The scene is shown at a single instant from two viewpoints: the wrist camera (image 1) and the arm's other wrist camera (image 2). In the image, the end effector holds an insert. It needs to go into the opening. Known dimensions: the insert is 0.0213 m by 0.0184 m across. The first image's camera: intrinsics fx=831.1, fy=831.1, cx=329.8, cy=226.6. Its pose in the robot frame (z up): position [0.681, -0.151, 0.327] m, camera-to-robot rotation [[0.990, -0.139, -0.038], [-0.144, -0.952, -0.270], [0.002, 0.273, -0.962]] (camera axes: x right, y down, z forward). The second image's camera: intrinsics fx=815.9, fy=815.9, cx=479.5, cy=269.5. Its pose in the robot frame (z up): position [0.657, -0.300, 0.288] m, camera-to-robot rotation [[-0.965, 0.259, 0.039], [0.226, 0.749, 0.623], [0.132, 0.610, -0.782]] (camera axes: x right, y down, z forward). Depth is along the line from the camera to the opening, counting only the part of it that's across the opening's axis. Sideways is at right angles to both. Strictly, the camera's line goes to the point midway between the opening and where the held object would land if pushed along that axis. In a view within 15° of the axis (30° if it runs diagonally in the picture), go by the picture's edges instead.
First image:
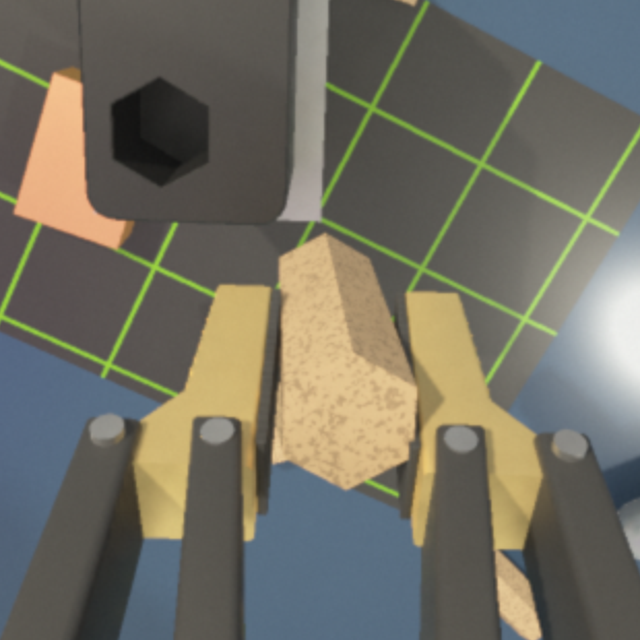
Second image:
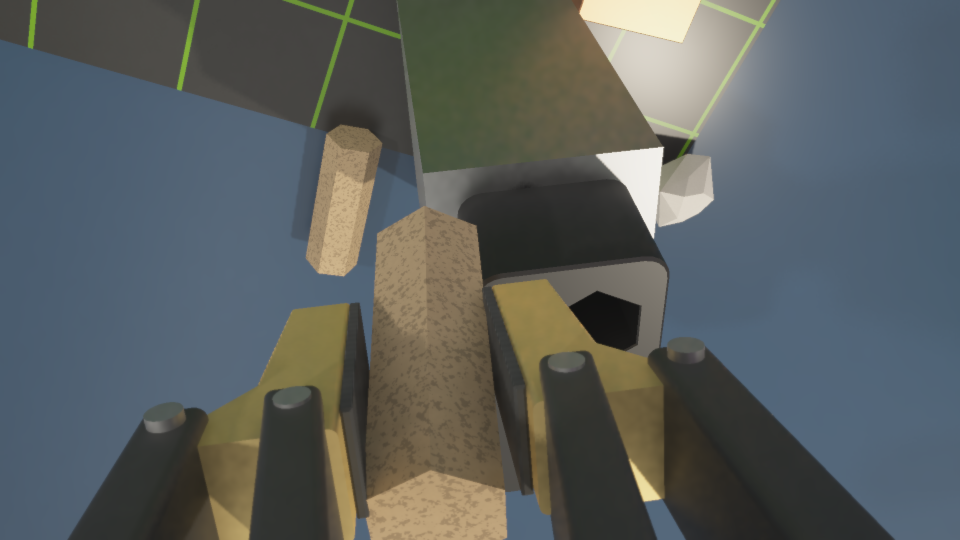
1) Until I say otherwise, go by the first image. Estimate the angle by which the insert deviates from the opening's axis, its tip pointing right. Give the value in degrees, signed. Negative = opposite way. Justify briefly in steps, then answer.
Tip at (323,282)
50 mm back along its center line: (344,393)
If it were straight, that would be at (321,394)
The difference has a component of 19.8 px right
At about 6.57 px/mm, that's 19.8 / 6.57 = 3.0 mm
Its rear end leans asin(3.0 / 50) = 3° that way, so its tip points left
So: -3
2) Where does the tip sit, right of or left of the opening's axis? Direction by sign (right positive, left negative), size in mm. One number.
42.1
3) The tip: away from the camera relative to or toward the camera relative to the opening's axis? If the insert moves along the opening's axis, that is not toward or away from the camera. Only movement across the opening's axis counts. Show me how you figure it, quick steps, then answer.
The first image: tip at (323,282), opening at (160,134)
The second image: tip at (429,252), opening at (594,331)
Let g be the gap along the axis, d the offset away from the first image's camera, and s the offset to the right in the first image
s ≈ 42.1 mm
In the first image it looks -5.3 mm out along the axis: 0.25 g + 0.85 d - 0.46 s = -5.3
In the second image it looks -24.3 mm out along the axis: 0.71 g - 0.57 d - 0.42 s = -24.3
Solving: g = 3.2 mm, d = 15.6 mm
So: away
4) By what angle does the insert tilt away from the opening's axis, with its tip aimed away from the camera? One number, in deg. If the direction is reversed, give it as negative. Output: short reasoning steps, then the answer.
Tip at (323,282)
50 mm back along its center line: (344,393)
If it were straight, that would be at (321,394)
The difference has a component of 8.9 px toward the camera
At about 6.14 px/mm, that's 8.9 / 6.14 = 1.4 mm
Its rear end leans asin(1.4 / 50) = 2° that way, so its tip points away from the camera
So: 2
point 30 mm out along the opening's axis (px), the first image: (125,163)
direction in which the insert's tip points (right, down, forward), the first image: [-0.07, -0.27, 0.96]
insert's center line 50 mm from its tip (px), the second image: (435,465)
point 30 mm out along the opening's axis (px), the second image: (633,437)
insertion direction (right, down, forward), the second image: [-0.13, -0.61, 0.78]
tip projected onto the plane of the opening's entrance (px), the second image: (427,241)
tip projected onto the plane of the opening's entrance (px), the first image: (323,276)
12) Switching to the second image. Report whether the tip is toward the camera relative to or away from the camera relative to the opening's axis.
toward
